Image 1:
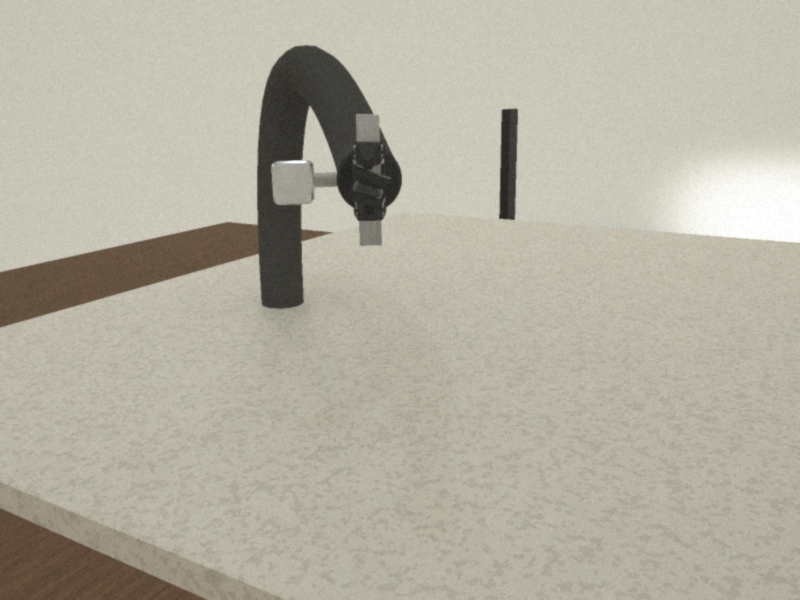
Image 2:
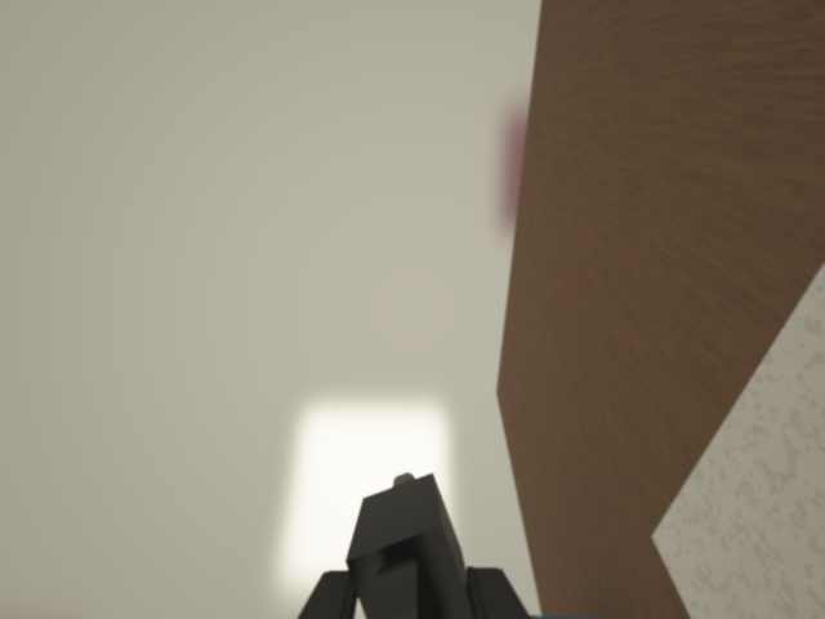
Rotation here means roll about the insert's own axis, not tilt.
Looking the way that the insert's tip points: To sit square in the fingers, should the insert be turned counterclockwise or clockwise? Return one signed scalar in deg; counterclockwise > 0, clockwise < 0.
-19

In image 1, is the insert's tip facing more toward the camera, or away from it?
Toward

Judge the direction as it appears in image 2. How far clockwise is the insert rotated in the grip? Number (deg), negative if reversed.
-19

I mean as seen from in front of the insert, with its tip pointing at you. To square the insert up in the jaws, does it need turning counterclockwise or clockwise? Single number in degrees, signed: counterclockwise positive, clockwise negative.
19

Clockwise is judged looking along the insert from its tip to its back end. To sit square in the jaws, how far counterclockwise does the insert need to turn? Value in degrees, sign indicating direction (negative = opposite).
19
